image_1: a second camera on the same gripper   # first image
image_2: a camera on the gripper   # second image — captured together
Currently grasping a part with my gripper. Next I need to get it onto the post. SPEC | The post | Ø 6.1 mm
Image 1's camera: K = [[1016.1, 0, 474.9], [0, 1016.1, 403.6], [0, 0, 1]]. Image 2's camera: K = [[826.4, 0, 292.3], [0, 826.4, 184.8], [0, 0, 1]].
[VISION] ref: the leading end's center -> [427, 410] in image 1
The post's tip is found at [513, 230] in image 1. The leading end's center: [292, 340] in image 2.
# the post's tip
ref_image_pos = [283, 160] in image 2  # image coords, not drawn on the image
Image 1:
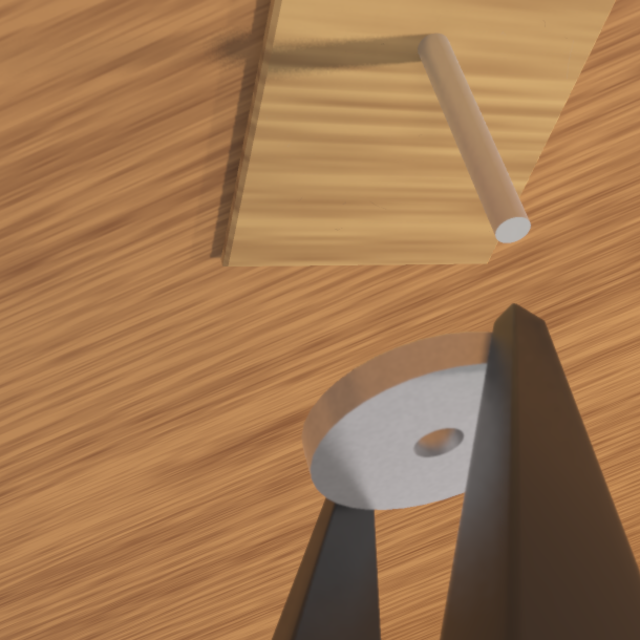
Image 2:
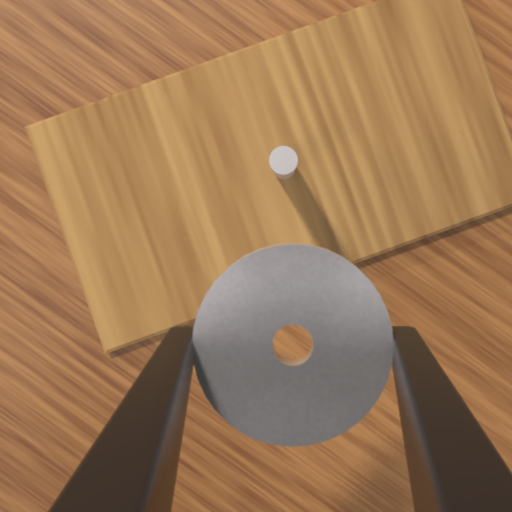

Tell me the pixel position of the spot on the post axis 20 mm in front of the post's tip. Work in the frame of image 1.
[554, 325]

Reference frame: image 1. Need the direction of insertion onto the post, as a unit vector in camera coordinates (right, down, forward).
[-0.30, -0.82, 0.49]

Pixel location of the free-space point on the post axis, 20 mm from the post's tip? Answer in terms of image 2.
[283, 155]

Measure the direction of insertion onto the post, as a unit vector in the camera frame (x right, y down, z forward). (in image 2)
[-0.01, 0.01, 1.00]

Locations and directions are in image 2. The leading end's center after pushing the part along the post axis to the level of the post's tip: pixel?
[291, 307]

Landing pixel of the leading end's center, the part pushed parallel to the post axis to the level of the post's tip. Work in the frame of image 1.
[351, 185]

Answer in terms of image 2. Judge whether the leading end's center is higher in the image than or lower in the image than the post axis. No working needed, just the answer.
lower

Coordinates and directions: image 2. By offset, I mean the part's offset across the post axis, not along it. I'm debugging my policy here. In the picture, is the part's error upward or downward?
Downward

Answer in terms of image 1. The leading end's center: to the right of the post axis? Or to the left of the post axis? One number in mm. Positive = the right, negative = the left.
-20.6

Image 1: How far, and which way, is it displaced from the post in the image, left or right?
20.6 mm left

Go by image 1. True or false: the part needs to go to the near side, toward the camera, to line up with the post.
False

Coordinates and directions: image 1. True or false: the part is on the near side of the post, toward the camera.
True

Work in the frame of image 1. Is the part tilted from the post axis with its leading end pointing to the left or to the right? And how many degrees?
left, 1 deg
